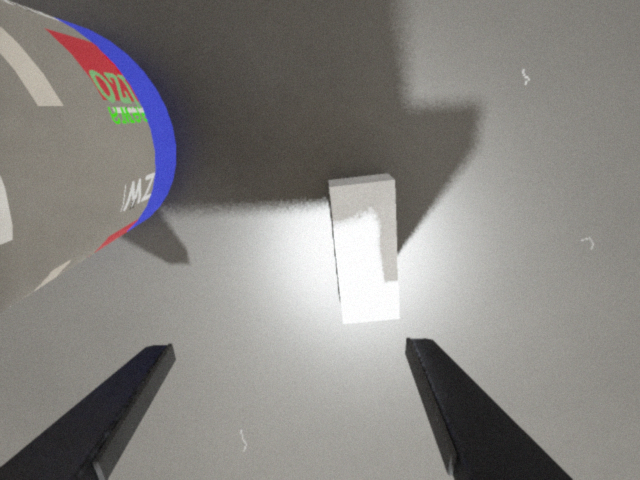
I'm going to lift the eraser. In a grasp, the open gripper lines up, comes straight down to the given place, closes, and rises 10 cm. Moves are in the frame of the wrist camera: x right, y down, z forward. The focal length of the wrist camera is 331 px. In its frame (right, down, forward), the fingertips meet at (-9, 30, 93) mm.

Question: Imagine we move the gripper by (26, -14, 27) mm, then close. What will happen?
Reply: It's held firmly, and lifts cleanly.

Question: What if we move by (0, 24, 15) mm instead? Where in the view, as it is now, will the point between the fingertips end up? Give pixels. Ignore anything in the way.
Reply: (294, 406)

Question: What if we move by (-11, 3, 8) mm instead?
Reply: (255, 350)

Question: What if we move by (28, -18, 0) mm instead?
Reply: (387, 284)

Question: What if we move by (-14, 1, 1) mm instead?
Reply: (240, 349)

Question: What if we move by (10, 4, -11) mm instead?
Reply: (324, 377)
